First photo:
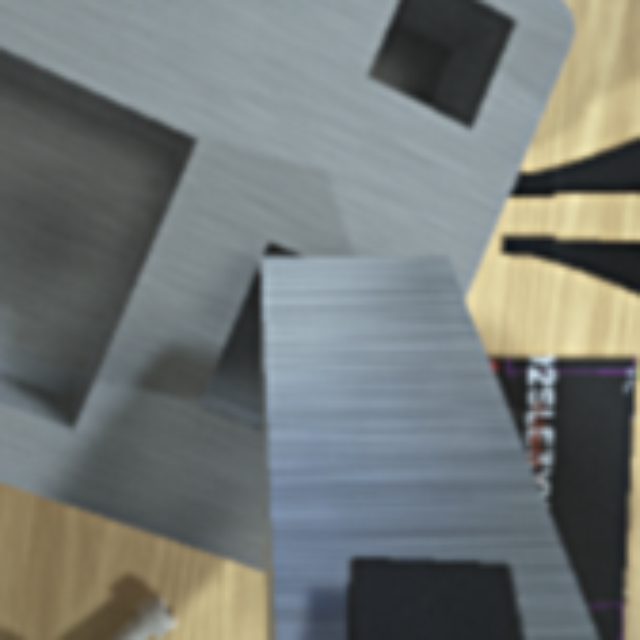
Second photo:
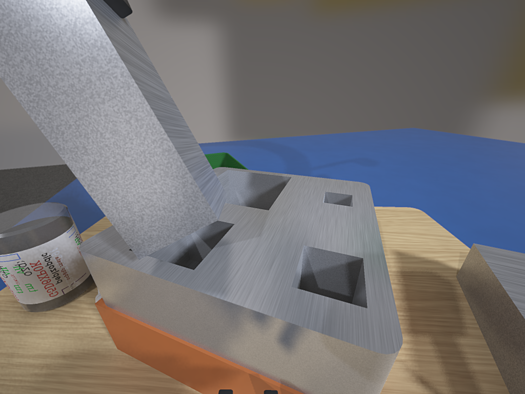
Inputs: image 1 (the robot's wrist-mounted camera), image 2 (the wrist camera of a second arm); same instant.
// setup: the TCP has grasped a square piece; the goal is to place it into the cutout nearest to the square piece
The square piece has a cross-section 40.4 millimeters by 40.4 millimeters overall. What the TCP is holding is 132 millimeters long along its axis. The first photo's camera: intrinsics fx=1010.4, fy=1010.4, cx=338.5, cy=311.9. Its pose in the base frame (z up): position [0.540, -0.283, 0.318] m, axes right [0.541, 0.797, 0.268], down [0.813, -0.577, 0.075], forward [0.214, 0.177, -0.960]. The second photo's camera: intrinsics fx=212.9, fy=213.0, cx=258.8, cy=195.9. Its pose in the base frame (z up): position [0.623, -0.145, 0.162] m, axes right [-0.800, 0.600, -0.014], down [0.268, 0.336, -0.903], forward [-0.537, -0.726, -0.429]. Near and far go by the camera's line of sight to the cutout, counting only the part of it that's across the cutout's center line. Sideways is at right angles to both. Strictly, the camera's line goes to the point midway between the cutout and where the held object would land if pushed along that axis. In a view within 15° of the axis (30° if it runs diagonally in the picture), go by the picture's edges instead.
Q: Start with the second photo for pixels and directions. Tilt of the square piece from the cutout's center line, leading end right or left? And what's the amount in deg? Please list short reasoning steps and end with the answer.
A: Leading end at (190, 222)
50 mm back along its center line: (133, 134)
If it were straight, that would be at (172, 123)
The difference has a component of 43.3 px left
At about 2.44 px/mm, that's 43.3 / 2.44 = 17.7 mm
Its tail end leans asin(17.7 / 50) = 21° that way, so its leading end points right
Final answer: Right, 21°
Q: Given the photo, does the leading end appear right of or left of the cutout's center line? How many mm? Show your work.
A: Leading end at (190, 222), cutout at (186, 235)
Gap along the axis ≈ 12.3 mm
Pushed straight in, it lands at (193, 241)
Its miss has a component of 6.5 px right
Scale that way ≈ 1.88 px/mm
Offset = 6.5 / 1.88 = 3.5 mm
Final answer: Right, 3.5 mm
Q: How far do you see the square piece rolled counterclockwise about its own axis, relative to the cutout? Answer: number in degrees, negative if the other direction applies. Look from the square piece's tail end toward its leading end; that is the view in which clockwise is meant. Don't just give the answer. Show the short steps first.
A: Across its leading end, its midline runs from (157, 239) to (224, 205)
Matched to the cutout, that would run from (167, 230) to (218, 213)
So it's rolled about 26° counterclockwise
Final answer: 26
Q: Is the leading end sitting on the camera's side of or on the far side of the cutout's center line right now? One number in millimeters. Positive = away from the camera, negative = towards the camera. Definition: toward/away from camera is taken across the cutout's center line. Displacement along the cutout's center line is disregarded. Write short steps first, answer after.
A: The second photo: leading end at (190, 222), cutout at (186, 235)
The first photo: leading end at (351, 337), cutout at (313, 357)
Let g be the gap along the axis, d the offset away from the second photo's camera, and s the offset to the right in the second photo
s ≈ 3.5 mm
In the second photo it looks 6.3 mm out along the axis: 0.83 g + 0.55 d - 0.01 s = 6.3
In the first photo it looks 5.7 mm out along the axis: 0.27 g - 0.67 d - 0.69 s = 5.7
Solving: g = 12.4 mm, d = -7.1 mm
Final answer: -7.1
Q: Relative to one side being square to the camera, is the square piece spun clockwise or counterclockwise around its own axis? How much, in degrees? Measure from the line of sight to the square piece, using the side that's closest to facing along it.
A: Clockwise, 24°
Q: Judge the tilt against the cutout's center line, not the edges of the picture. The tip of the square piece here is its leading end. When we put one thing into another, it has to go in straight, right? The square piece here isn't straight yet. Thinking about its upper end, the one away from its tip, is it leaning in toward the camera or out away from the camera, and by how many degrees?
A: Out away from the camera, 18 degrees.
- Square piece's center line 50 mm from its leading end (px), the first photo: (377, 481)
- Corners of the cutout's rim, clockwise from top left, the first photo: (268, 240), (423, 309), (357, 468), (198, 407)
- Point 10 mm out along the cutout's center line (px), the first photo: (324, 362)
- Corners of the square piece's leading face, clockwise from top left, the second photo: (171, 224), (227, 195), (218, 220), (139, 259)
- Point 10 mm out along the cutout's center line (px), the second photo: (183, 221)
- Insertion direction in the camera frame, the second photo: [0.01, 0.90, 0.43]
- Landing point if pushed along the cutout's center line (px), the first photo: (336, 332)
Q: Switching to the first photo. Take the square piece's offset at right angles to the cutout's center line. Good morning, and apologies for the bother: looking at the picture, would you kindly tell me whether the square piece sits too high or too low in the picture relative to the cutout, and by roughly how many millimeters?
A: Too high, by 7.4 mm
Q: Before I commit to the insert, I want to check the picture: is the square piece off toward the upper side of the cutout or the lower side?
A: It's off toward the upper side in the picture.
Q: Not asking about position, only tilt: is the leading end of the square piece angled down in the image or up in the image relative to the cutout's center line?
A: Up
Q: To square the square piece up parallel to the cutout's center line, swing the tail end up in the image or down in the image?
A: Up
